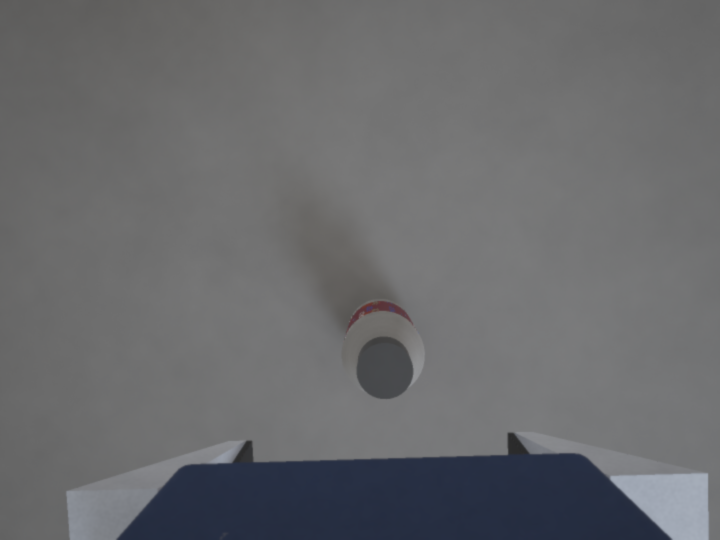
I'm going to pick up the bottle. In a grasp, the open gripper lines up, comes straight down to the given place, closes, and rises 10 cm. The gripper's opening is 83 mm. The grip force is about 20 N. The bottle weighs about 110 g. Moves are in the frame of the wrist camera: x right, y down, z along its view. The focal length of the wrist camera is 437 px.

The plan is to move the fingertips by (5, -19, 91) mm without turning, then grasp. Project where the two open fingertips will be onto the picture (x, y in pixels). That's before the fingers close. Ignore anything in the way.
(303, 346) and (458, 340)

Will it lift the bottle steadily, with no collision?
Yes

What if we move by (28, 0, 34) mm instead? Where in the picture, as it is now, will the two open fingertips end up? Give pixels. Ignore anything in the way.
(342, 418) and (549, 411)

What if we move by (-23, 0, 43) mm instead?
(225, 410) and (419, 404)
